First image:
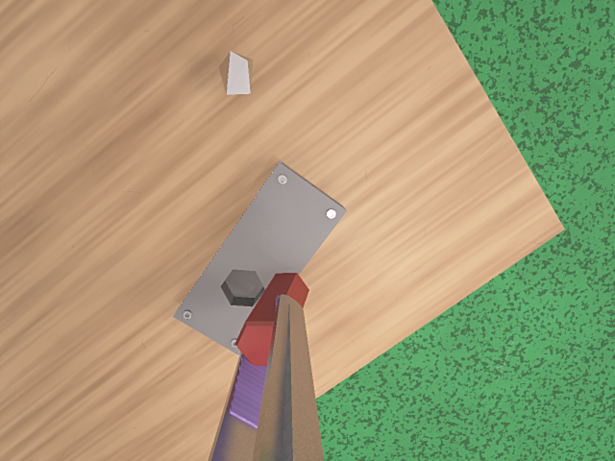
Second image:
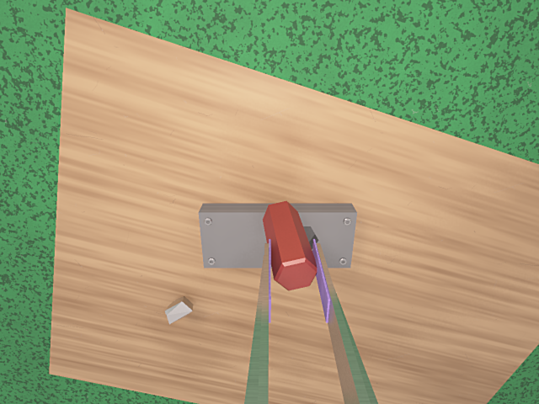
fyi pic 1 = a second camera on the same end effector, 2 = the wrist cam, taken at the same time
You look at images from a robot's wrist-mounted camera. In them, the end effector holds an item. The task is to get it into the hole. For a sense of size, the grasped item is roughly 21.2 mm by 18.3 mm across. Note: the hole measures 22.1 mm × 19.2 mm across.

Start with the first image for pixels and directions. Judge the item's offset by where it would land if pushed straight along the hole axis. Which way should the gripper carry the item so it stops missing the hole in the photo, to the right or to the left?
It should carry it to the left.

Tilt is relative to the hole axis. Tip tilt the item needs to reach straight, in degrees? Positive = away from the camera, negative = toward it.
+3°

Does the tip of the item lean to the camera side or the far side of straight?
It leans to the camera side, by 3°.

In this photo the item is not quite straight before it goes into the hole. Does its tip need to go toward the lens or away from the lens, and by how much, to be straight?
Away from the lens, 3°

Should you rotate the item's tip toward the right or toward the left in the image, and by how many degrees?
Toward the left, 11°

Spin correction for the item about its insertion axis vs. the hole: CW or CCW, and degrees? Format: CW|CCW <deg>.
CW 11

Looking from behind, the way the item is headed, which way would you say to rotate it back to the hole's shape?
Clockwise.
